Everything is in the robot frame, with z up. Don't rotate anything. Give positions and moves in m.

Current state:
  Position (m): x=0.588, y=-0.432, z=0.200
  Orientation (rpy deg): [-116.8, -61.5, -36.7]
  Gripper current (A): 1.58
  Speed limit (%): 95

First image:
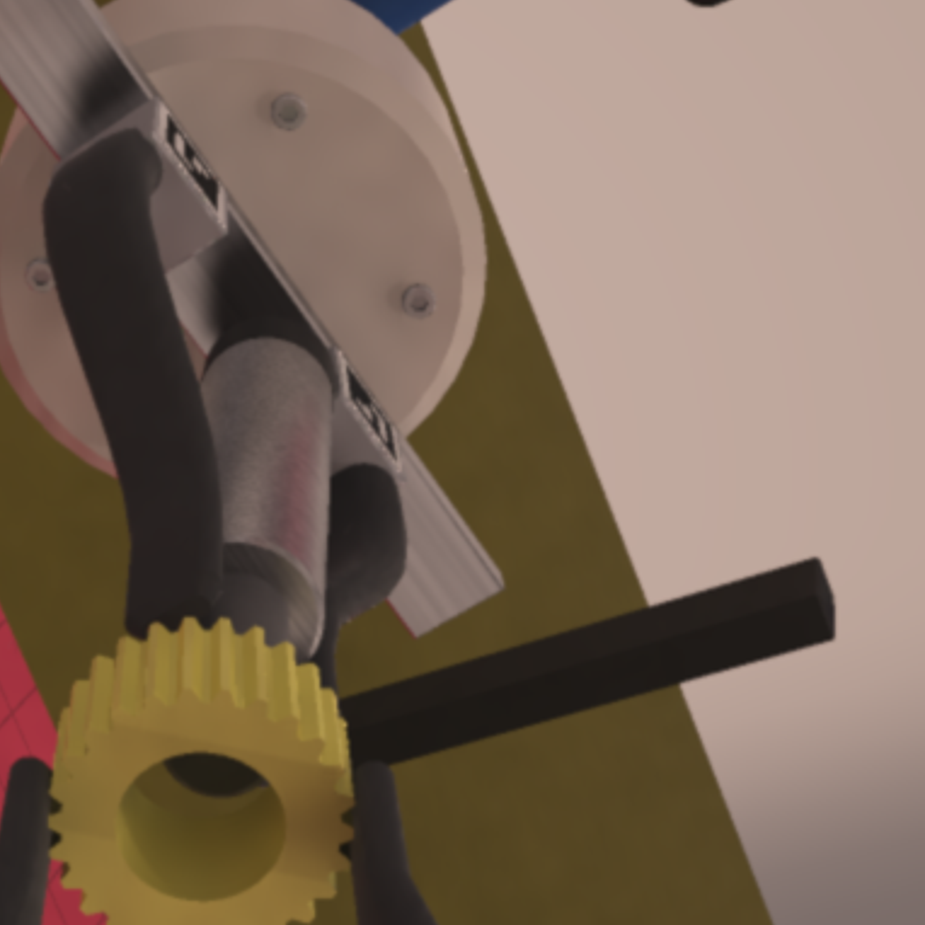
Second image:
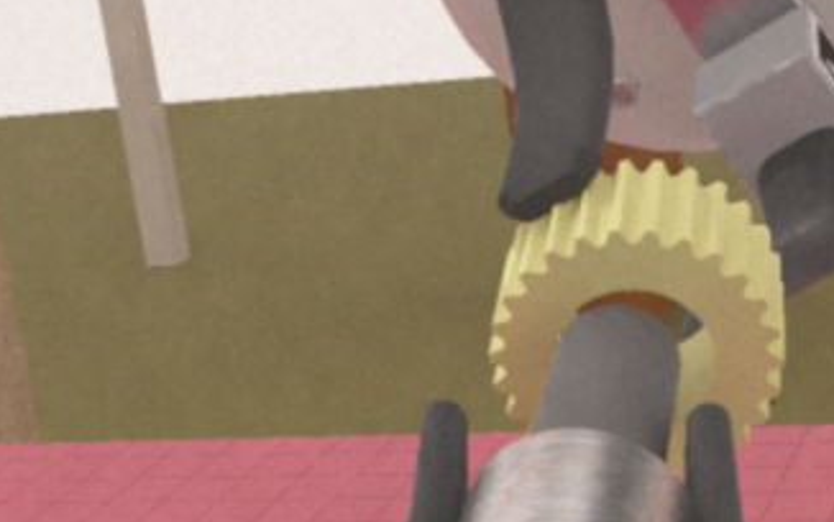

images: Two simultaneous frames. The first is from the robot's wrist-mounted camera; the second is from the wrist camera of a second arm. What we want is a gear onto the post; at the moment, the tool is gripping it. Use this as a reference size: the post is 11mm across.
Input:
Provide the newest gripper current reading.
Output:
1.58 A
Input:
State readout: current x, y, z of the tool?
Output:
x=0.588, y=-0.432, z=0.200
